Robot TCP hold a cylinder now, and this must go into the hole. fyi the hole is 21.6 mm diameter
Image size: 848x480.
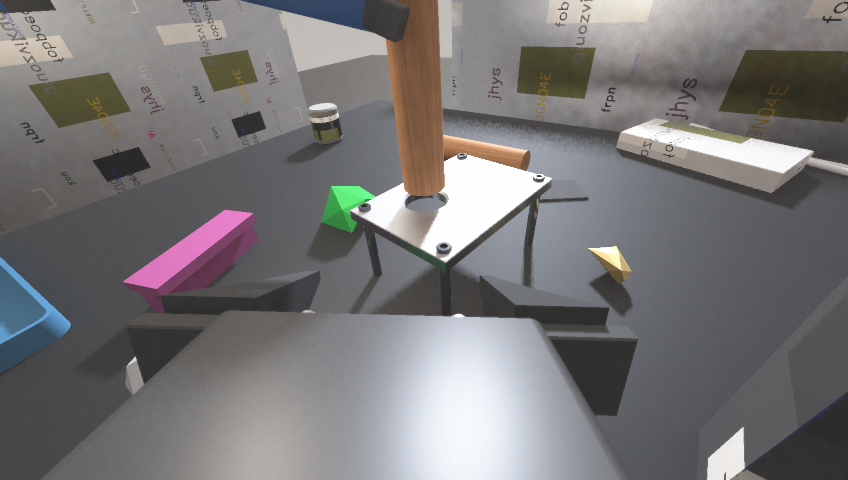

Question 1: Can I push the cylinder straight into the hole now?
Yes. It's lined up and straight, so push it straight in.
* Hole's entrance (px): (425, 199)
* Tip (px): (424, 185)
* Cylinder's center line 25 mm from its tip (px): (420, 136)
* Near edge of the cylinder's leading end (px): (425, 195)
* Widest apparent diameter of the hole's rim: 42 px
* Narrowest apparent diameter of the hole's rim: 21 px
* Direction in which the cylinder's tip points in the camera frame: [0.07, 0.80, 0.60]
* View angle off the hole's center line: 60.4 degrees
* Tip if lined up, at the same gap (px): (424, 185)
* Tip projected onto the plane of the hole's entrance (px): (425, 199)
